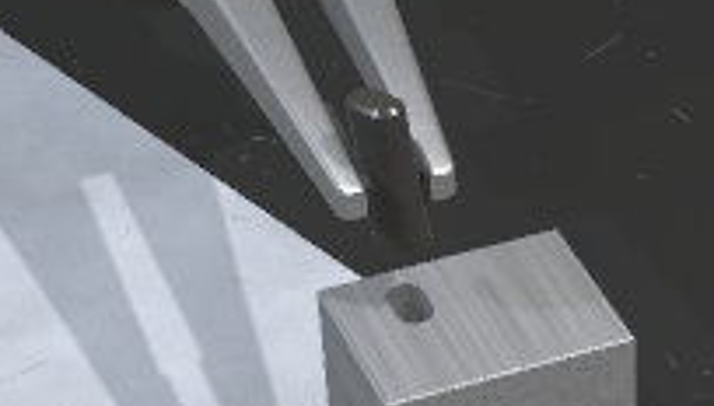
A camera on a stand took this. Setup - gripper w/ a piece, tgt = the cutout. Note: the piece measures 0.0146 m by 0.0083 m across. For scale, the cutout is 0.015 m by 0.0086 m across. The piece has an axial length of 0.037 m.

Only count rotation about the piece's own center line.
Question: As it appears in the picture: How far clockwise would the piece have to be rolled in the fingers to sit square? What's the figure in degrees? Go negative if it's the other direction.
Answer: 27
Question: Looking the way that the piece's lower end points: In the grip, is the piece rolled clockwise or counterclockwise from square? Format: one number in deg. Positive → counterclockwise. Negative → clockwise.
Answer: 27
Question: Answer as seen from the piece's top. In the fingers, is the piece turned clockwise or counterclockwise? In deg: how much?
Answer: 27° counterclockwise
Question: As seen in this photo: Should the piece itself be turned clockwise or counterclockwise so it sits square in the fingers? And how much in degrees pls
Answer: 27° clockwise
